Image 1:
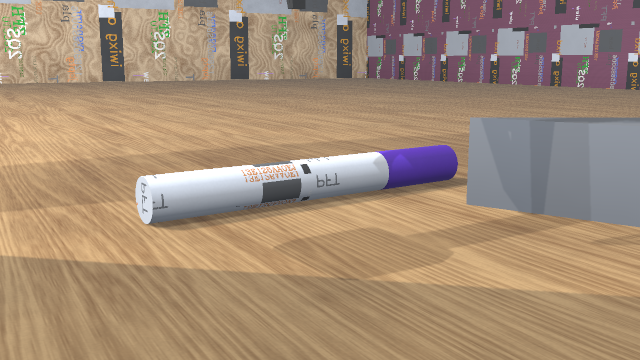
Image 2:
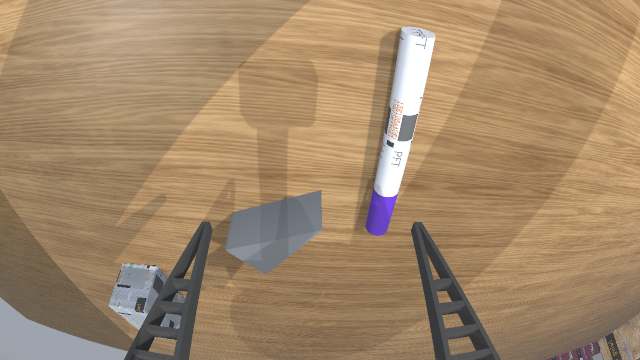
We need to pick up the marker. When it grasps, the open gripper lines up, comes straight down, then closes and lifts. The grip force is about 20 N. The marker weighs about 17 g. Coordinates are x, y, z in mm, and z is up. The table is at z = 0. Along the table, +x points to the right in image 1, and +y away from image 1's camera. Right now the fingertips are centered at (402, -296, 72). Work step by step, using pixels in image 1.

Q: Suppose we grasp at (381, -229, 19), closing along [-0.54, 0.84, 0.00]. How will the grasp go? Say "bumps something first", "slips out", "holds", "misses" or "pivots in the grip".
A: Open fingertips: (262, 134) and (363, 154)
Their height above the table: 19 mm
Way in: clear.
Between the pads: nothing. They close 3 mm short of it.
Answer: misses
